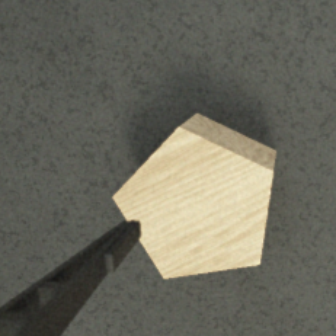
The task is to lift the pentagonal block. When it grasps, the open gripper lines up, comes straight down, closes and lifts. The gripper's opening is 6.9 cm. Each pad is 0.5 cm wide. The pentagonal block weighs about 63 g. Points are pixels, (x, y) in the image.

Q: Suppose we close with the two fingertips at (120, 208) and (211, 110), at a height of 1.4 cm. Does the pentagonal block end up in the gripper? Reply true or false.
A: true
